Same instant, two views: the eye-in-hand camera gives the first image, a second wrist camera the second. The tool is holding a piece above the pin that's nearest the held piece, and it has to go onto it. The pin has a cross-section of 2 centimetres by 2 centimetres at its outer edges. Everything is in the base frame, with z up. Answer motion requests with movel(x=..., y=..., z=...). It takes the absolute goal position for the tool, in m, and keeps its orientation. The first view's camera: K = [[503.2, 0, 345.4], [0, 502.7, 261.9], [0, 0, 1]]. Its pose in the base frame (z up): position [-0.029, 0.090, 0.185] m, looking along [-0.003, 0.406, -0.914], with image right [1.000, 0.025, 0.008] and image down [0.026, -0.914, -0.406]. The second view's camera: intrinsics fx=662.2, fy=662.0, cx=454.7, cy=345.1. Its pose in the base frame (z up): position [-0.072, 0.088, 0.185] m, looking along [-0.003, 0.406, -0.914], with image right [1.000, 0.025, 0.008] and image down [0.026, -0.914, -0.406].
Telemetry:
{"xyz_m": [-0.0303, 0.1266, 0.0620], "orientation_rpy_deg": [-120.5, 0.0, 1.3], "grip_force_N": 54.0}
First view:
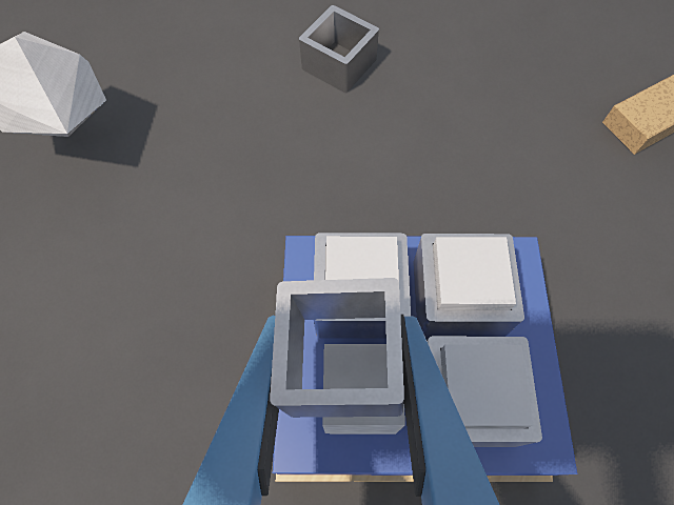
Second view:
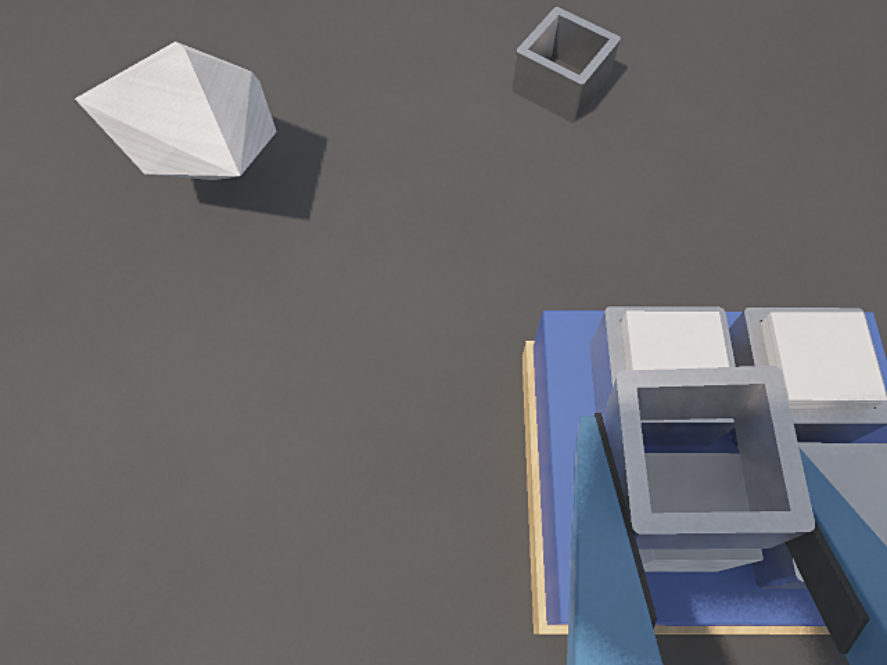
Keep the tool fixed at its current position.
movel(x=-0.0303, y=0.1266, z=0.0620)
